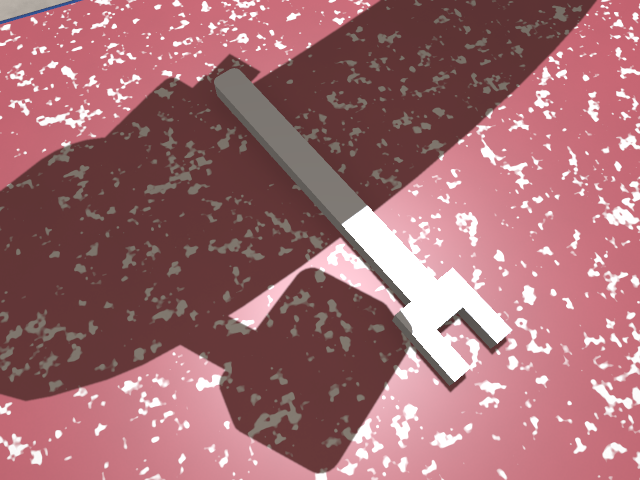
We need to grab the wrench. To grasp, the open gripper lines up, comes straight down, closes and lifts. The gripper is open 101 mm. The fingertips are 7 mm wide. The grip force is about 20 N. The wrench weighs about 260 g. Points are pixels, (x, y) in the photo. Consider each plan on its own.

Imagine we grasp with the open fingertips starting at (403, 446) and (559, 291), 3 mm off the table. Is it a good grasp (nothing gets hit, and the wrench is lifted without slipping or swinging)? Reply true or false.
false

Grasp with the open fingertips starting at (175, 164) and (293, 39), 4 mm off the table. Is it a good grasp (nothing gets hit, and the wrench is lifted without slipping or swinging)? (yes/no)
no

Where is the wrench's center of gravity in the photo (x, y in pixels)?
(350, 215)
